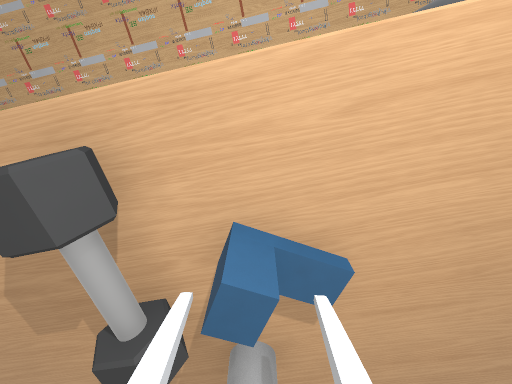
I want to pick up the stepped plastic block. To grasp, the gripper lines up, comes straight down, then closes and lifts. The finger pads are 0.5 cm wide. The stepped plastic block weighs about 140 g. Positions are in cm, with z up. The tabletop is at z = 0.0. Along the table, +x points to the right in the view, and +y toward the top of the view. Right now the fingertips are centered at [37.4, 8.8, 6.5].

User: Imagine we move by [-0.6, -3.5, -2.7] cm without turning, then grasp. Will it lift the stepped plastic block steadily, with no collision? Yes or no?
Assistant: No
